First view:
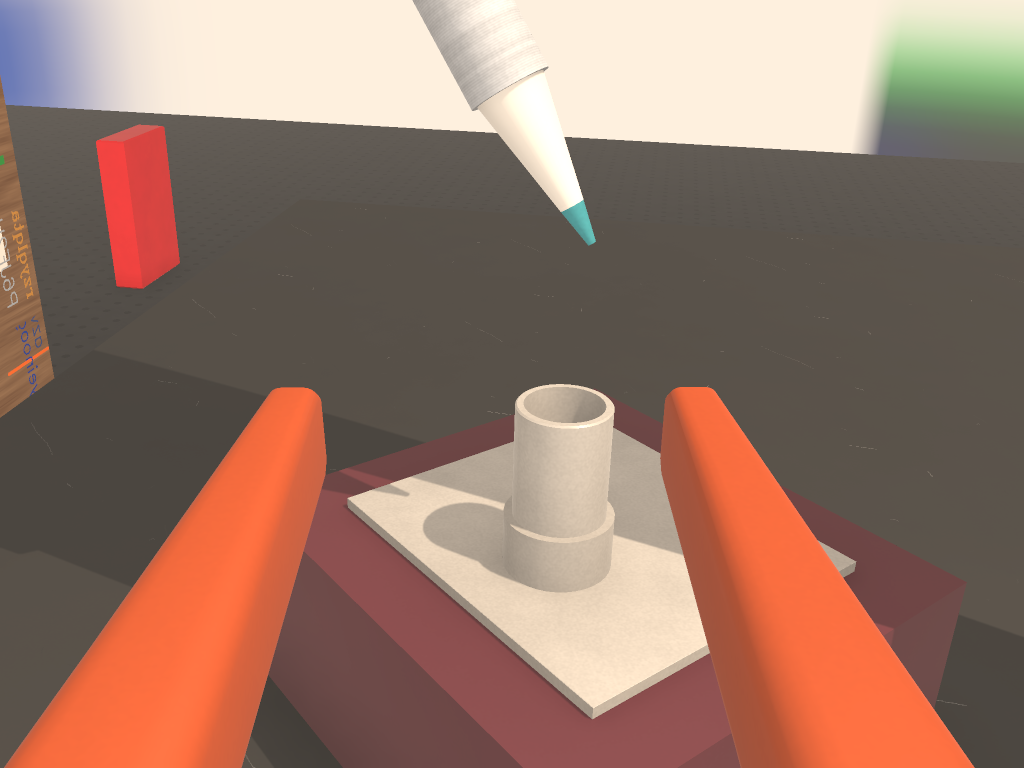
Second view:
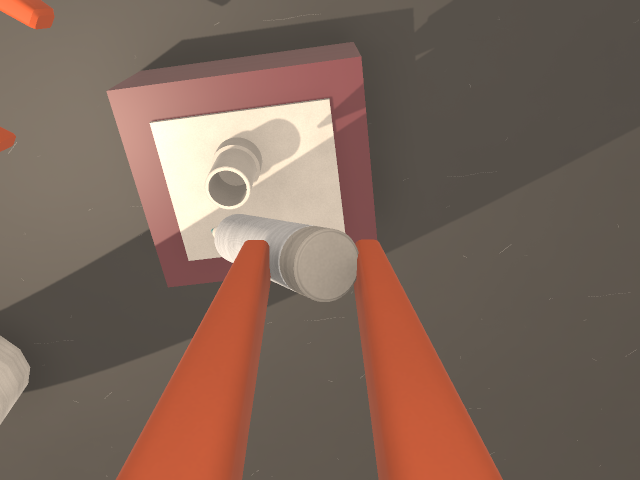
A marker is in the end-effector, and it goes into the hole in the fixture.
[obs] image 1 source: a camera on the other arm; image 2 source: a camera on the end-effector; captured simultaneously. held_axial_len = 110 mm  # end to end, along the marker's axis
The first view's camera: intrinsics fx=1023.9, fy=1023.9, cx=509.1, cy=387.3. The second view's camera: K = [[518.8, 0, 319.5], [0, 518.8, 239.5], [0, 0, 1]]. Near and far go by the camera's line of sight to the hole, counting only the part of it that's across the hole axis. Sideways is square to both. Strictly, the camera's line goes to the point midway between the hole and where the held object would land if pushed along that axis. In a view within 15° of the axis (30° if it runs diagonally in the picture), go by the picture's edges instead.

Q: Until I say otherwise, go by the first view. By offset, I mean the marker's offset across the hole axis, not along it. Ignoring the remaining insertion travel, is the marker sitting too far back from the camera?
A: Yes.
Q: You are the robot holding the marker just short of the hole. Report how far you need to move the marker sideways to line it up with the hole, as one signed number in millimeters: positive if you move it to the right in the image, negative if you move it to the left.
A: -4.0 mm
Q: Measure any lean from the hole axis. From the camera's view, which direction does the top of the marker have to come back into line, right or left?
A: Right
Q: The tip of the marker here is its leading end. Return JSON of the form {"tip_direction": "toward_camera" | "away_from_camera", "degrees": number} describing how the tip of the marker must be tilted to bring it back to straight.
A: {"tip_direction": "away_from_camera", "degrees": 11}
